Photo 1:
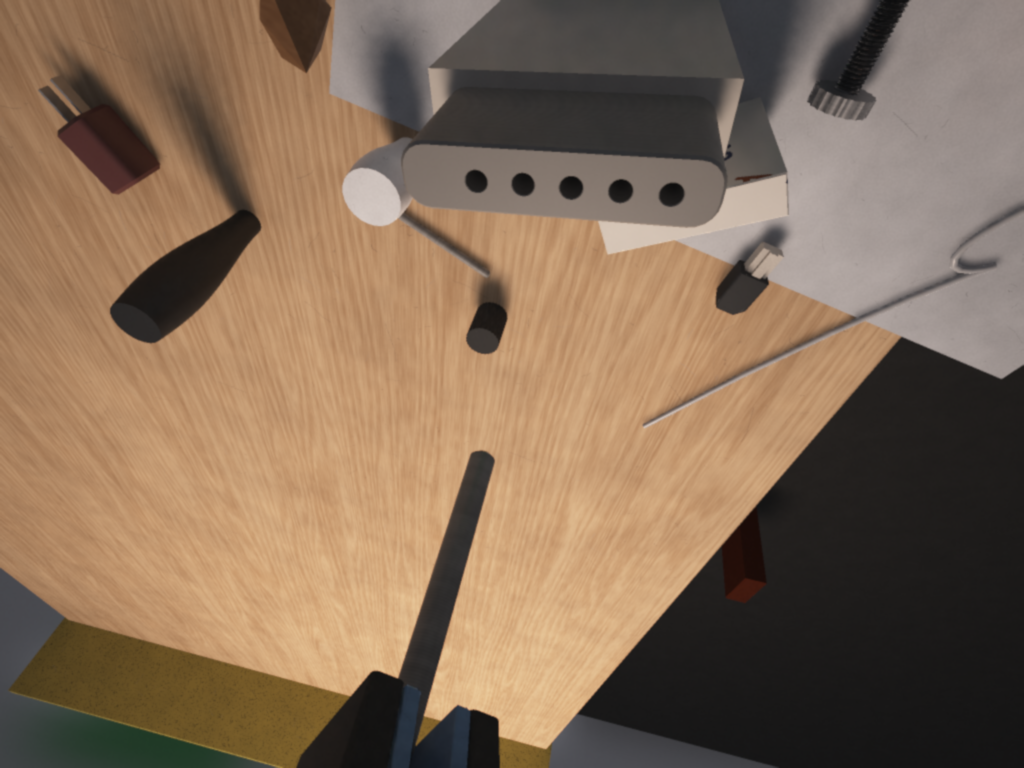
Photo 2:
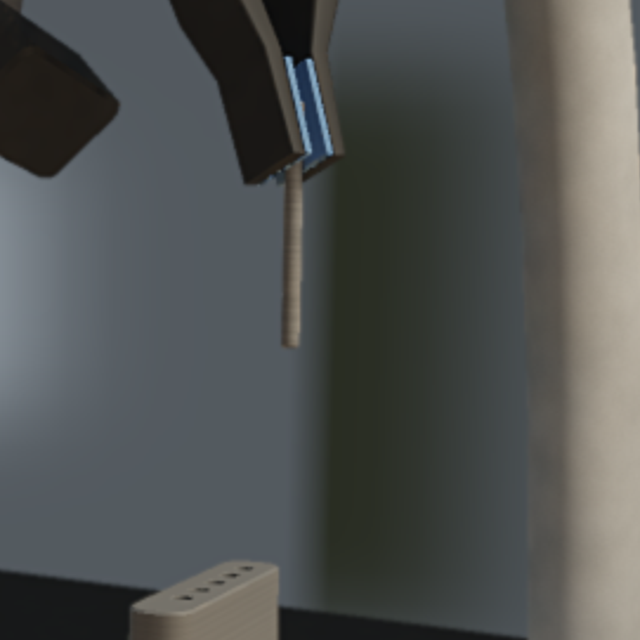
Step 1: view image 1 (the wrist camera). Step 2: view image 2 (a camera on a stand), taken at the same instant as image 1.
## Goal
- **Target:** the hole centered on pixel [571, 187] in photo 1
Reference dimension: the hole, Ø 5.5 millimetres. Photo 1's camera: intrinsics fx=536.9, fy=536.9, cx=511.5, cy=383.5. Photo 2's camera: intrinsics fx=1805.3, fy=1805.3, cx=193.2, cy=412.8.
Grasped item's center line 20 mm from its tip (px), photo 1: (453, 555)

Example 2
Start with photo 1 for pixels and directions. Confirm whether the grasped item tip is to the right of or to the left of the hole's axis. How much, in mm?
Left, 1.8 mm

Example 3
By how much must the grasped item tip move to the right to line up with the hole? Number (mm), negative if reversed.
1.8
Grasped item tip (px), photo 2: (289, 348)
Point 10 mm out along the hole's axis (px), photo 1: (565, 207)
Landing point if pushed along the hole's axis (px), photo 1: (540, 266)

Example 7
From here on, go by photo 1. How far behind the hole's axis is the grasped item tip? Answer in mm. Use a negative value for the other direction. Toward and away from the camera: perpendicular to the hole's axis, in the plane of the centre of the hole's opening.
23.0
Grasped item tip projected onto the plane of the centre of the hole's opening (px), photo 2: (284, 594)
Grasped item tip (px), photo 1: (483, 455)
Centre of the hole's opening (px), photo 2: (214, 582)
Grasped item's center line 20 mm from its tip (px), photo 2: (291, 269)
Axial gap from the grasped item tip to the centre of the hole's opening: 63.8 mm
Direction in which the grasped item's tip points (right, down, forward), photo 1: [0.20, -0.69, 0.69]
